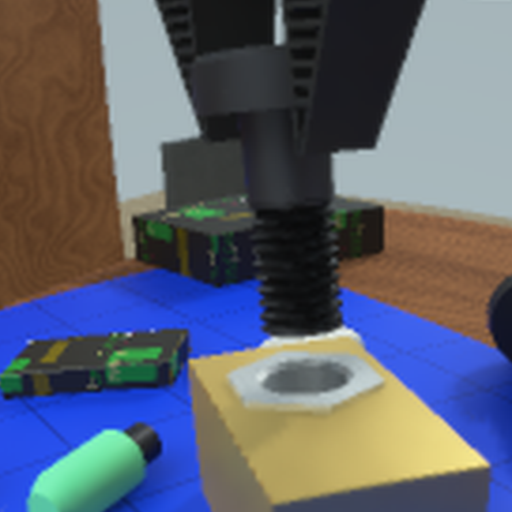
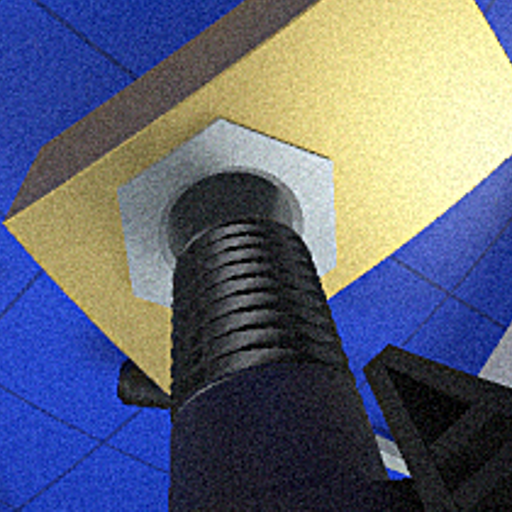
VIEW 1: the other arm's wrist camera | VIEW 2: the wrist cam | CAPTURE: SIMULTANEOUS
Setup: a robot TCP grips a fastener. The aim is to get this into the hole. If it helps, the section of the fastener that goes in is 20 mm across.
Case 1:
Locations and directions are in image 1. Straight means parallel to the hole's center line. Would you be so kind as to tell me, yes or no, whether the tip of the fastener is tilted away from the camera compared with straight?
No

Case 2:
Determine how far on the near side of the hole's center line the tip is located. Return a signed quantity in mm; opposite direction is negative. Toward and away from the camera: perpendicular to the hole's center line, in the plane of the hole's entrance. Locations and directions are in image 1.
0

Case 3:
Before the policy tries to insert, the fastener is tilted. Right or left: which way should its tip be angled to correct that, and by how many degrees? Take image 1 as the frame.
Left, 2 degrees

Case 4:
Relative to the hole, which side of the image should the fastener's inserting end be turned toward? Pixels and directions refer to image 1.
Left

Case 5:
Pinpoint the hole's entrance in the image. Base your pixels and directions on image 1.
[304, 376]

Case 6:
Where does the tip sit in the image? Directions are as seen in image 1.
[302, 327]

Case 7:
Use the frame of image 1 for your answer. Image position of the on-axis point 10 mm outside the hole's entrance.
[302, 338]

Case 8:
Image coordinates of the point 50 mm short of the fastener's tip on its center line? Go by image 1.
[284, 119]

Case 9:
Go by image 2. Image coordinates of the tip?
[243, 271]

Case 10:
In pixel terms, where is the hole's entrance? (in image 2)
[231, 232]

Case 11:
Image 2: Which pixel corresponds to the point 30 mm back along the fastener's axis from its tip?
[267, 424]

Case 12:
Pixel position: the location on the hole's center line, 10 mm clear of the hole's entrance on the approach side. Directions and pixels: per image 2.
[240, 262]

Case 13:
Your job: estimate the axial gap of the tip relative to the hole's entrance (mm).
13 mm

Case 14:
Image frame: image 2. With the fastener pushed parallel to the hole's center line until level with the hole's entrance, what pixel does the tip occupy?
[231, 233]

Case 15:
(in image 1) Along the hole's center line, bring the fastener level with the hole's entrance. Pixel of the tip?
[304, 376]

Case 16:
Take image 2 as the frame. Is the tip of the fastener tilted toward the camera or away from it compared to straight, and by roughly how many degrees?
Toward the camera, 3°

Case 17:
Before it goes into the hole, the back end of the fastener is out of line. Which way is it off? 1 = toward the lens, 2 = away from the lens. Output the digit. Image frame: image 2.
2
